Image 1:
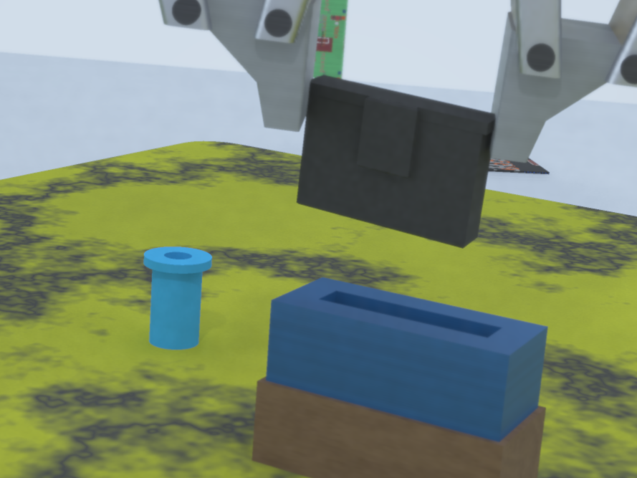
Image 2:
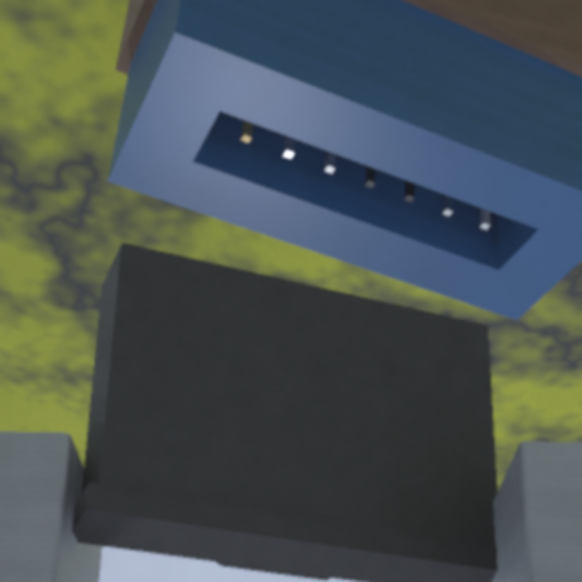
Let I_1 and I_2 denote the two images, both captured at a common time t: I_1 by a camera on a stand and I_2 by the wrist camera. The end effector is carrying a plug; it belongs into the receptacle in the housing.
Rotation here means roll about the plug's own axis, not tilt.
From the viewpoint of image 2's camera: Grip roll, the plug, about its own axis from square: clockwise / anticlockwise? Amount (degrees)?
21° clockwise
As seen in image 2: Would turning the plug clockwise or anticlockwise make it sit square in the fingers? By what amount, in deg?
21° anticlockwise
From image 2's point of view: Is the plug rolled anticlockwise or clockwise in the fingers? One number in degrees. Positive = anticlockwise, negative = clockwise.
-21
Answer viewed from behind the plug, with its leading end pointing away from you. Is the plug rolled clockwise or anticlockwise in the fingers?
clockwise
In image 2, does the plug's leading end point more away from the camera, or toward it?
away
